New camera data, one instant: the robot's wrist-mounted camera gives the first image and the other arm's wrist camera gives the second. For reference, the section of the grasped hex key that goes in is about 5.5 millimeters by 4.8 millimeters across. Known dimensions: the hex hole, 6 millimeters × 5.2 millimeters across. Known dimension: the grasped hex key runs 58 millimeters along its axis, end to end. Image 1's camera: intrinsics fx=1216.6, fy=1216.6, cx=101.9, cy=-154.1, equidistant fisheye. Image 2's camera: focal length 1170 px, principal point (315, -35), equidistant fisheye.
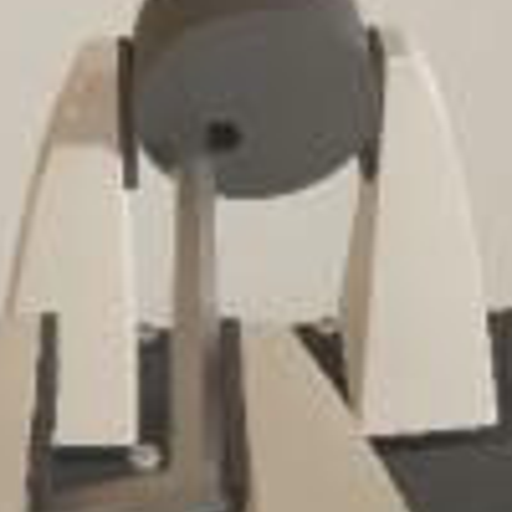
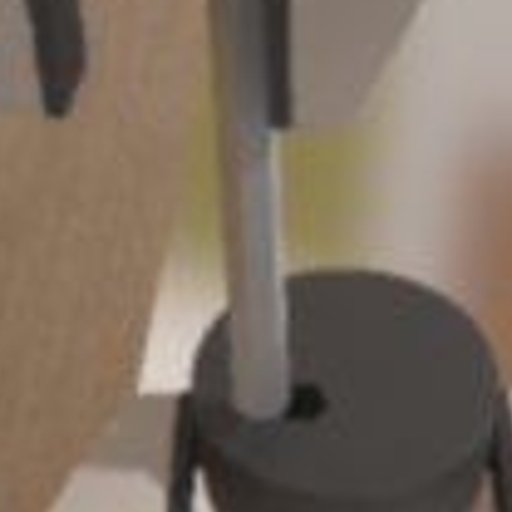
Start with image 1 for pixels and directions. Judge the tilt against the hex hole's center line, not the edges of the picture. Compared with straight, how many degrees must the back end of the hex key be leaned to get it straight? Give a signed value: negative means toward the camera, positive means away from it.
+8°

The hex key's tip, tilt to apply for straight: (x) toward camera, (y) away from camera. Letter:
x

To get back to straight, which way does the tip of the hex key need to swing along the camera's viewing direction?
Toward the camera

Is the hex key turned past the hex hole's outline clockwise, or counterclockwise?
counterclockwise

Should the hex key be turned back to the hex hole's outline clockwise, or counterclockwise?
clockwise

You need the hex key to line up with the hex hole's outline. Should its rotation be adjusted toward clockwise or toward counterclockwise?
It should be adjusted toward clockwise.

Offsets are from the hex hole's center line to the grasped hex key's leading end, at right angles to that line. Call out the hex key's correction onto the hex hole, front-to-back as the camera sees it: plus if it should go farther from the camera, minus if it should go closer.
-2.6 mm

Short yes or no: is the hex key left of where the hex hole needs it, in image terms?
Yes

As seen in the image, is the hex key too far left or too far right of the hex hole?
Too far left

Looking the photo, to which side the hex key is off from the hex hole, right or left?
Left
